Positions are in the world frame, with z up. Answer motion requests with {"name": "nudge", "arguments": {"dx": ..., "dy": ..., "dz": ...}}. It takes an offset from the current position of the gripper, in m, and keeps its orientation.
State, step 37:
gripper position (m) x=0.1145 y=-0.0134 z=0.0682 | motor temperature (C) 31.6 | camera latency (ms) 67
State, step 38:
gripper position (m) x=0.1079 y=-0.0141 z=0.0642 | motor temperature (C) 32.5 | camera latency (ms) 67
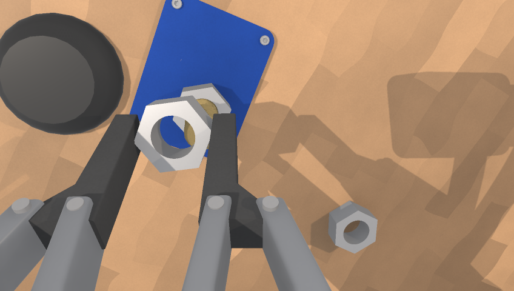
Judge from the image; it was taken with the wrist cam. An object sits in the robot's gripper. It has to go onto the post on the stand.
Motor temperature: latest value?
32.5 C
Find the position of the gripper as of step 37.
x=0.1145 y=-0.0134 z=0.0682
